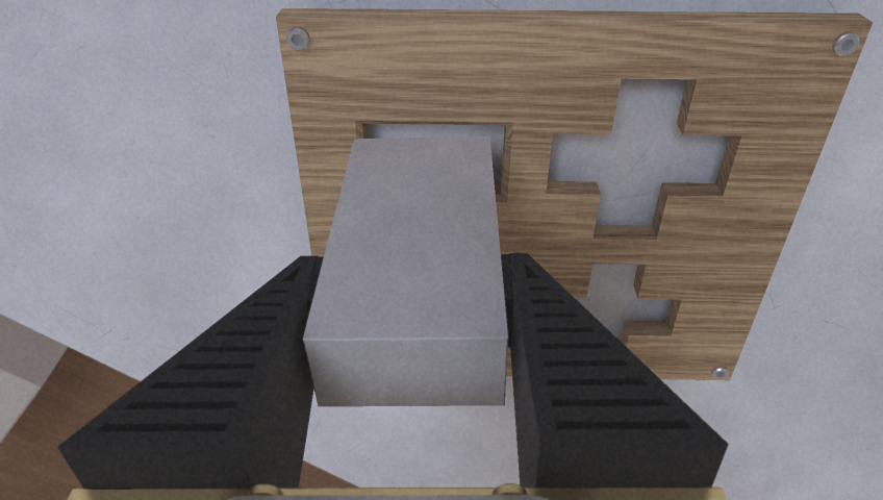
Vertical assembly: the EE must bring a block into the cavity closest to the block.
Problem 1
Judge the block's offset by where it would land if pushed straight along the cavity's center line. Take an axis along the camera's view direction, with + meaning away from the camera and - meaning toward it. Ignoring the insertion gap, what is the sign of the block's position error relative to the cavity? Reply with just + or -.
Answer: -

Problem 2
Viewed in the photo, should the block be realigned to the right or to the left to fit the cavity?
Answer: Right

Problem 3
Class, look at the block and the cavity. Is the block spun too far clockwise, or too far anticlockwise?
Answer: anticlockwise

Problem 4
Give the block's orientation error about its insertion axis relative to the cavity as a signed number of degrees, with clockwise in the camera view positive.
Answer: -2°
